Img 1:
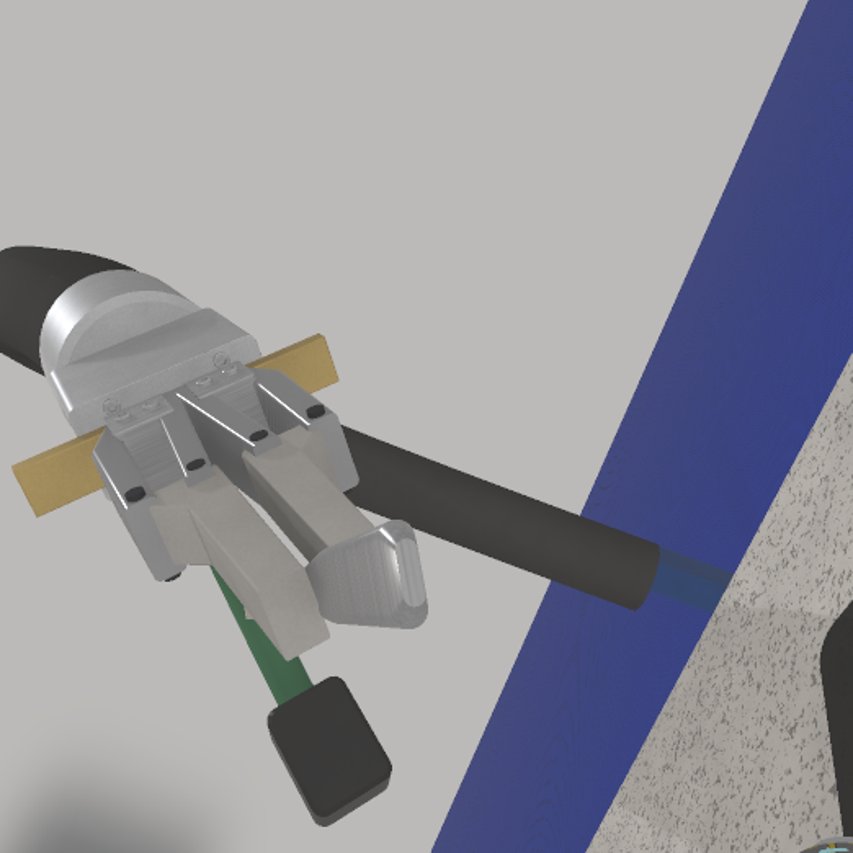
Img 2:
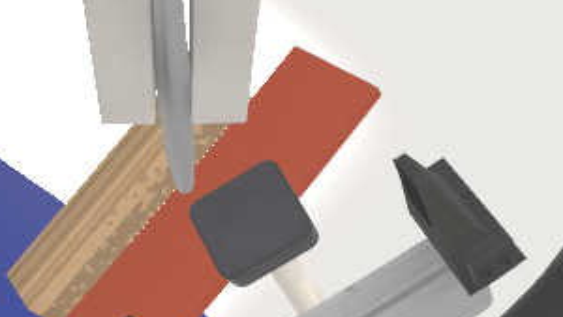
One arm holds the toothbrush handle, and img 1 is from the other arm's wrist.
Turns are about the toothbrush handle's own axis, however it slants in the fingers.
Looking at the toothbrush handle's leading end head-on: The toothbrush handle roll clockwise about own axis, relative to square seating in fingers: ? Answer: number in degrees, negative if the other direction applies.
17
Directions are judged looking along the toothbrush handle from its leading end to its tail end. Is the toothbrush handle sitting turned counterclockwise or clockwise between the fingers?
Clockwise
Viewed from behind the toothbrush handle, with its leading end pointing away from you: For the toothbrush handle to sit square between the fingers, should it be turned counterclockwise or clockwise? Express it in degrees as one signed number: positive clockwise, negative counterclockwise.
17
